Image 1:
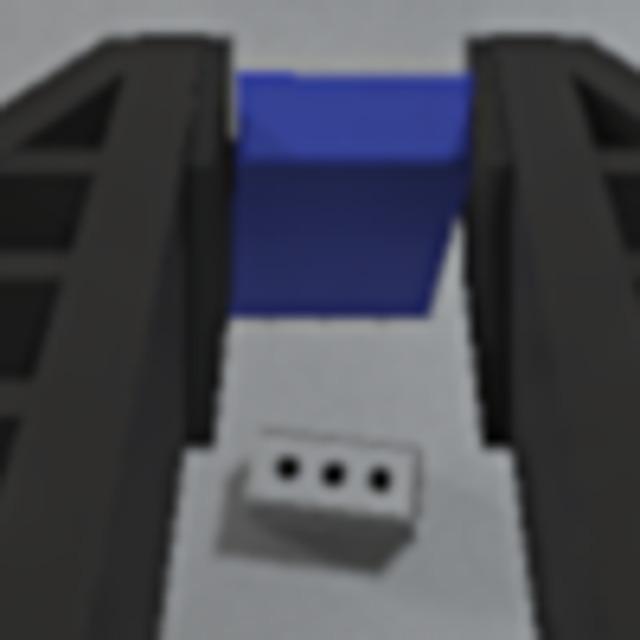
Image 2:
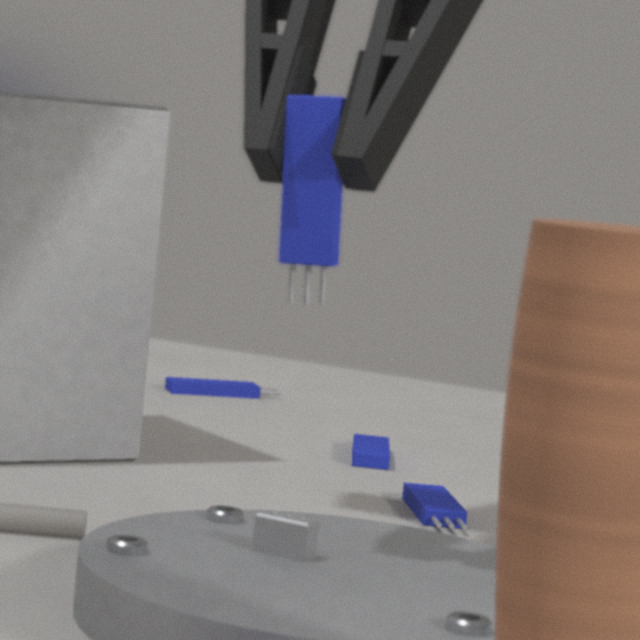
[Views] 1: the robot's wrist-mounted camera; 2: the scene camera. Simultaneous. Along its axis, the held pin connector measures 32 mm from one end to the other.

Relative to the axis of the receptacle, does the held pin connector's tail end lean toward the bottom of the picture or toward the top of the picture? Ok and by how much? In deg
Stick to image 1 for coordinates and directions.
0°
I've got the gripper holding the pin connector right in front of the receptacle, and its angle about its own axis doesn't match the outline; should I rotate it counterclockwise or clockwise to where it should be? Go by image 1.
Rotate it 7° clockwise.
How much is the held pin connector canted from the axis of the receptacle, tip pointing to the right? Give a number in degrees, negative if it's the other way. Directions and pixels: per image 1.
-3
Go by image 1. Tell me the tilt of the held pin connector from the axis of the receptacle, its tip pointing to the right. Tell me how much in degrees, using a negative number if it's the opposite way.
-3
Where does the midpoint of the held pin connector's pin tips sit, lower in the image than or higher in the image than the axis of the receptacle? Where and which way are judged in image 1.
Higher
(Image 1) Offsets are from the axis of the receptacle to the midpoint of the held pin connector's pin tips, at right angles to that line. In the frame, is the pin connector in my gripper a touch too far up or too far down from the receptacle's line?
up
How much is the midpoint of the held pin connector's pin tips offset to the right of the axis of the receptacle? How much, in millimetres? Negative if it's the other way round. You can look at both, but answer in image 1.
0.1
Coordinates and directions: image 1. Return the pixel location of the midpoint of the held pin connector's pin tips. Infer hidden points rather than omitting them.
(325, 312)
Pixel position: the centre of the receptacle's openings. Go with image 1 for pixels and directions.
(334, 474)
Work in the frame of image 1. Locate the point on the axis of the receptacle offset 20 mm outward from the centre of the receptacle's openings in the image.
(328, 399)
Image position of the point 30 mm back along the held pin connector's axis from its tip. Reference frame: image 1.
(353, 132)
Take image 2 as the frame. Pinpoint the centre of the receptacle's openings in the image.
(287, 516)
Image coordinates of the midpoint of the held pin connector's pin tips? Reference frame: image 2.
(306, 304)
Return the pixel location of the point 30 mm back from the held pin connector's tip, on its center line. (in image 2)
(316, 109)
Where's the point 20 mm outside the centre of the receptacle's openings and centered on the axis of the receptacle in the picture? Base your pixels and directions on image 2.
(300, 391)
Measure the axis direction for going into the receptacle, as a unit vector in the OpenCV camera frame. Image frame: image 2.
[-0.09, 0.99, 0.11]
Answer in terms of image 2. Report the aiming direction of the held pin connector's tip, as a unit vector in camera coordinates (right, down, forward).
[-0.05, 1.00, 0.09]
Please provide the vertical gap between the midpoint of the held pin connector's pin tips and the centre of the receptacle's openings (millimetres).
33.8 mm
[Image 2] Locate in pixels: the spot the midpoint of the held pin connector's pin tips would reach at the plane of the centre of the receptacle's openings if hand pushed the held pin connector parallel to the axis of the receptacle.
(284, 517)
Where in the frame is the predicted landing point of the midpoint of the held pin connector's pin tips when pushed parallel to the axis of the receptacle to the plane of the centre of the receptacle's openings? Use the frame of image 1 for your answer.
(336, 453)
